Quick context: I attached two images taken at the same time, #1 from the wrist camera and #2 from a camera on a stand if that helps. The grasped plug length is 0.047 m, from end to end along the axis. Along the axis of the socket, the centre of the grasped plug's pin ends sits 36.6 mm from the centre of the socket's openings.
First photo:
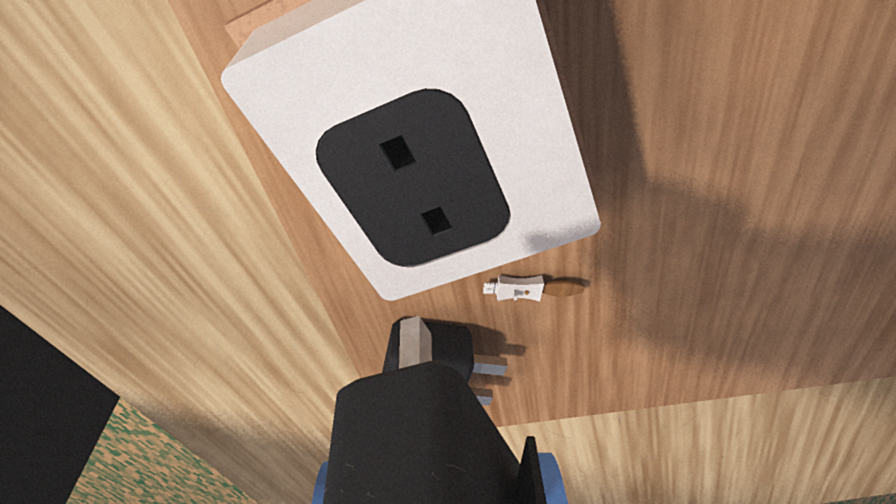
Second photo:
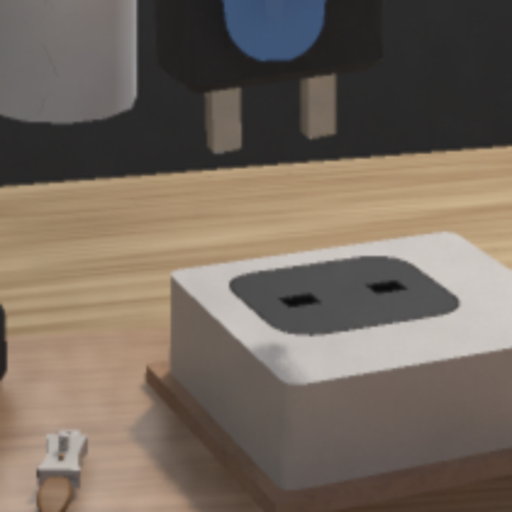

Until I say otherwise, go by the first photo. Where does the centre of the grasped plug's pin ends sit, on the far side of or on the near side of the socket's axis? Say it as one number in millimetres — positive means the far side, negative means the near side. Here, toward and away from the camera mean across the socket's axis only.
18
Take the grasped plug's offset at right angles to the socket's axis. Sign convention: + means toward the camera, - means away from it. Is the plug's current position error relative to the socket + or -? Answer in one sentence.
The error is -.
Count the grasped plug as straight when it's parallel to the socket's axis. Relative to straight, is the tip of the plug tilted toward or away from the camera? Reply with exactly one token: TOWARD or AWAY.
TOWARD
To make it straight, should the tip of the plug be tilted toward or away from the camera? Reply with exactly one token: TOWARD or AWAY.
AWAY
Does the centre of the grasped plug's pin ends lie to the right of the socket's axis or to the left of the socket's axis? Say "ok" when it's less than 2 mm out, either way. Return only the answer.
right
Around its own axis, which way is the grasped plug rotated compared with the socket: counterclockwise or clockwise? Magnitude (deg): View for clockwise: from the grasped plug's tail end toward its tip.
2.6° clockwise
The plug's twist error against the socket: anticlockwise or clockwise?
The twist error is clockwise.
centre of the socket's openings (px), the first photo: (418, 189)
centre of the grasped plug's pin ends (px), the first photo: (435, 354)
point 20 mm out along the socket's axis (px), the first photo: (417, 242)
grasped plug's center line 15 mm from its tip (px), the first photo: (438, 419)
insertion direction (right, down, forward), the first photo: [-0.03, -0.66, 0.75]
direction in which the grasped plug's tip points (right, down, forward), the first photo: [-0.04, -0.70, 0.72]
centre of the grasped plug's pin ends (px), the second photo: (271, 142)
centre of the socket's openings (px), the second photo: (343, 293)
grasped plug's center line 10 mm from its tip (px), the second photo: (271, 97)
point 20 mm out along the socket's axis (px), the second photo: (348, 210)
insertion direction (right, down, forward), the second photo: [-0.03, 0.90, 0.43]
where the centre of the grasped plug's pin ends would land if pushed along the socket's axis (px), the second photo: (266, 298)
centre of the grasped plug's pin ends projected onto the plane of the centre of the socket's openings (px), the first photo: (433, 244)
